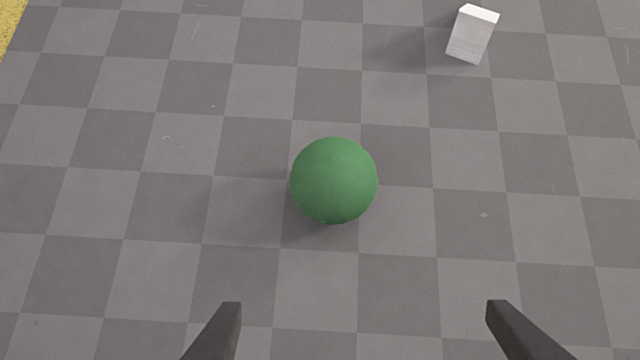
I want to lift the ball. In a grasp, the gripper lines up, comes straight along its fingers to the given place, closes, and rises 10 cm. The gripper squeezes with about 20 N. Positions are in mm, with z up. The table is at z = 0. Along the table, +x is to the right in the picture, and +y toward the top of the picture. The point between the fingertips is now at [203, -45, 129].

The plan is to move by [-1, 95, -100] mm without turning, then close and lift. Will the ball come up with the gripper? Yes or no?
Yes
